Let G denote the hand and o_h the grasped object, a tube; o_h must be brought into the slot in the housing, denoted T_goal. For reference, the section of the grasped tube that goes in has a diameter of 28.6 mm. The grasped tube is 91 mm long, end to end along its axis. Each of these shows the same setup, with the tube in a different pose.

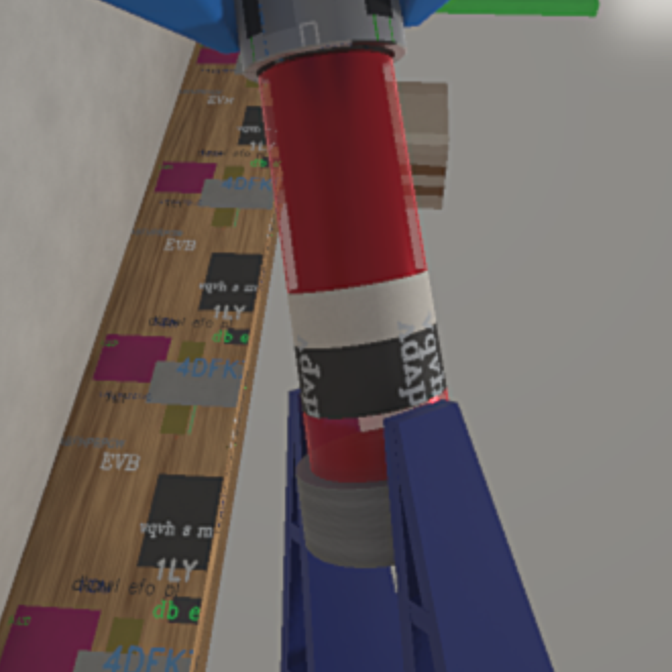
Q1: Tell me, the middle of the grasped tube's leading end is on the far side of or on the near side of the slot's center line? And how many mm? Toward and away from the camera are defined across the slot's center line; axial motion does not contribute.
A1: far side, 0.1 mm
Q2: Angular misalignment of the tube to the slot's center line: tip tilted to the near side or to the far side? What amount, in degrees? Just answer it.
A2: 0°
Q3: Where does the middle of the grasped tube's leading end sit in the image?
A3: (325, 66)
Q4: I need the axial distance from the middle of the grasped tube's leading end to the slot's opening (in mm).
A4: 0.1 mm

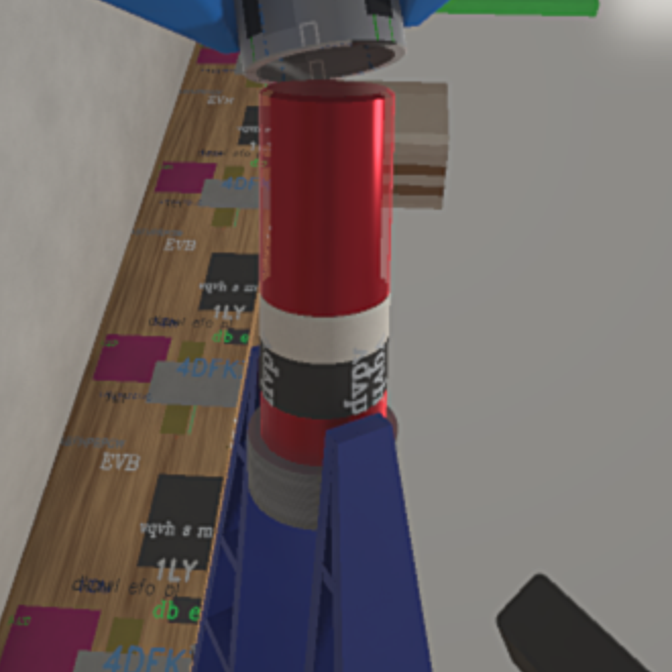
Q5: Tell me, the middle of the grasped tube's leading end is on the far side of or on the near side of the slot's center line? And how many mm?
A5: far side, 0.1 mm
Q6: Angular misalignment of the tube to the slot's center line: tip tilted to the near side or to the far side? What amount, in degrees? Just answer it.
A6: near side, 19°
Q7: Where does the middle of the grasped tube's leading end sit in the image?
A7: (327, 87)
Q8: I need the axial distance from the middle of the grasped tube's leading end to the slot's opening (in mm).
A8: 4.7 mm
